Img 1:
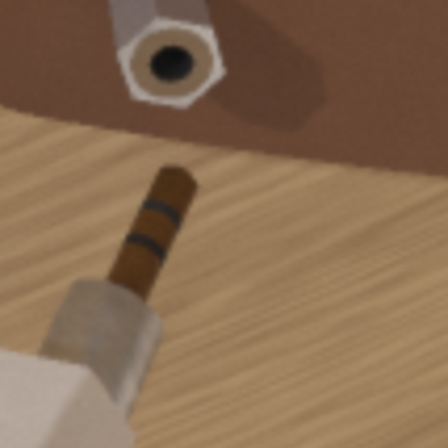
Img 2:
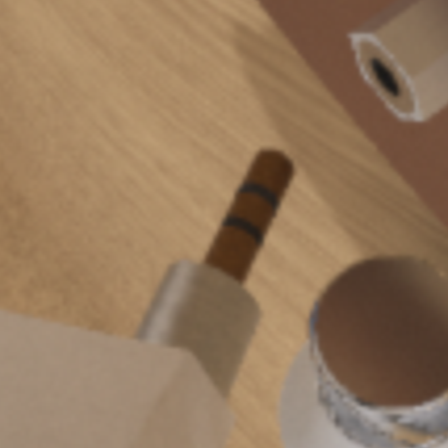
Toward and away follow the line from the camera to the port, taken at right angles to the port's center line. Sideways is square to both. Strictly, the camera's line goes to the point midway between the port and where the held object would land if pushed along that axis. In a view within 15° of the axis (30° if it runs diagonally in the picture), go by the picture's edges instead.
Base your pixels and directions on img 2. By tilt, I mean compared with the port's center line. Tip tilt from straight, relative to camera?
25° away from the camera.
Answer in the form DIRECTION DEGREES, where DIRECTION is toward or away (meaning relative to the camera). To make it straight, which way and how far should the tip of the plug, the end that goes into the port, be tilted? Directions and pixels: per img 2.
toward 25
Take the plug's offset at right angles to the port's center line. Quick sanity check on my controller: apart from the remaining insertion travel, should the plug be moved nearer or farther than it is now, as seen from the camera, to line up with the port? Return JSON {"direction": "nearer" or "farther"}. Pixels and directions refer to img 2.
{"direction": "farther"}
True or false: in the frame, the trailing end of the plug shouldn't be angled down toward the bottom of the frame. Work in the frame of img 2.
True
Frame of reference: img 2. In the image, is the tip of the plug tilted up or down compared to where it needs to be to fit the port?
up
